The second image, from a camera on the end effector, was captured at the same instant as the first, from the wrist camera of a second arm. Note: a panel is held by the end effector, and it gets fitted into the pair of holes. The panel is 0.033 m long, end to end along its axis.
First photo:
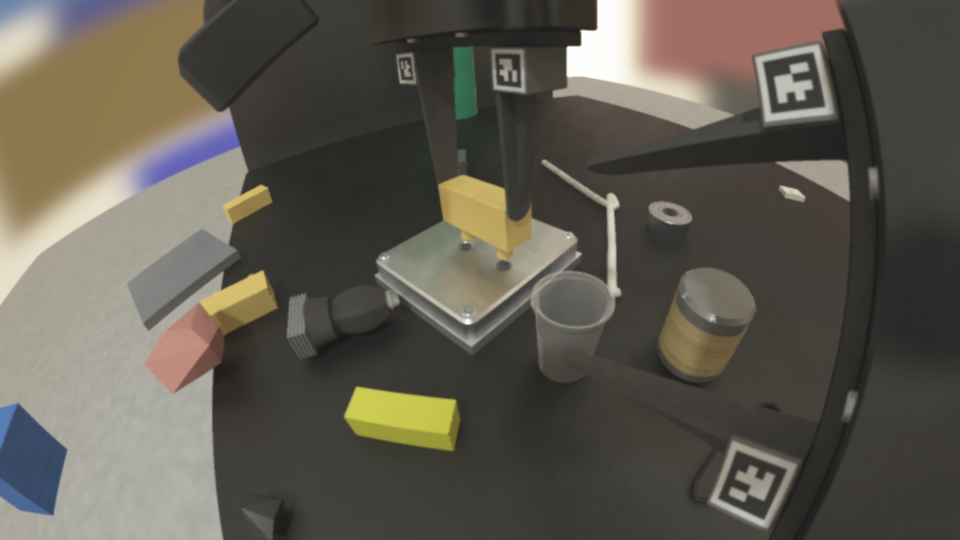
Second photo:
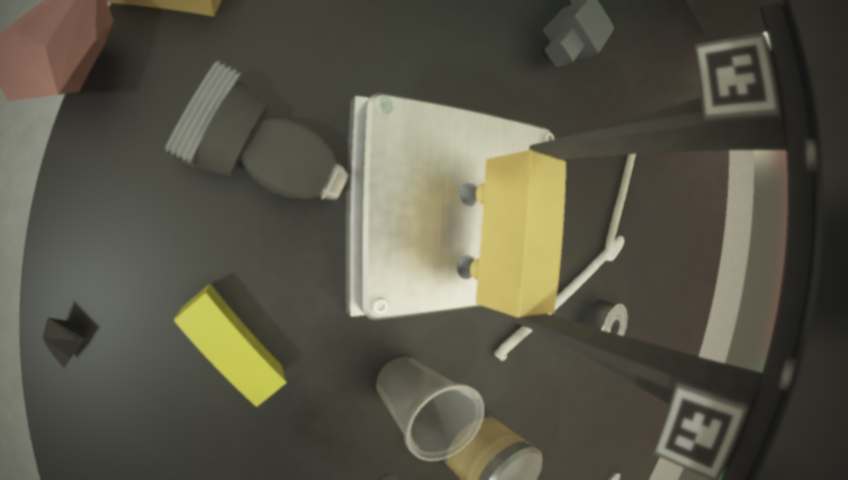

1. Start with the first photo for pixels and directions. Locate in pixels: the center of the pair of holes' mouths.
(483, 255)

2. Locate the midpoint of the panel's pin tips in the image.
(486, 245)

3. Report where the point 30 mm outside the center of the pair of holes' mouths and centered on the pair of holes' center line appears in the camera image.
(479, 206)

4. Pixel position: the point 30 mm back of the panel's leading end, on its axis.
(481, 195)

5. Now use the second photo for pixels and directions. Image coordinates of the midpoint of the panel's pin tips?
(481, 231)

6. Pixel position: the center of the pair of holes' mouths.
(468, 230)

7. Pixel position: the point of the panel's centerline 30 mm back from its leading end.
(539, 234)

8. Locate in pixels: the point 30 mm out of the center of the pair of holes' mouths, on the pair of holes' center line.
(522, 236)

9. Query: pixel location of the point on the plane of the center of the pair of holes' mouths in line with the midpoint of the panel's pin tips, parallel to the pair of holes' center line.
(474, 230)

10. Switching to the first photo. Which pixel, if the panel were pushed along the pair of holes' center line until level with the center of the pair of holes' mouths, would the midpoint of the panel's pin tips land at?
(486, 253)

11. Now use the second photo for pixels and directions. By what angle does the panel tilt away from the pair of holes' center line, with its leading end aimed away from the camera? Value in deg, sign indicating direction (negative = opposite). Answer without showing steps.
-0.3

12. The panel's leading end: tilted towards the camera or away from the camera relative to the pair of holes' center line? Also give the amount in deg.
towards, 0.3°

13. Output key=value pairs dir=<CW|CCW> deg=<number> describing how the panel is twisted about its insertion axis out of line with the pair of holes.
dir=CW deg=4.3

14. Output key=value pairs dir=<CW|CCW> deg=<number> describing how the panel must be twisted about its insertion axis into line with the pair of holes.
dir=CCW deg=4.3

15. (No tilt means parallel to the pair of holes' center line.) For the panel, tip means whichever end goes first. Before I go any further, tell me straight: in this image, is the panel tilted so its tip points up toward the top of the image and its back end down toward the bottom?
No

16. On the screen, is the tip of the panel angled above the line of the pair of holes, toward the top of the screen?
No

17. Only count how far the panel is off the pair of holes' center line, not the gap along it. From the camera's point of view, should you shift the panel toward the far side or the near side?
The near side
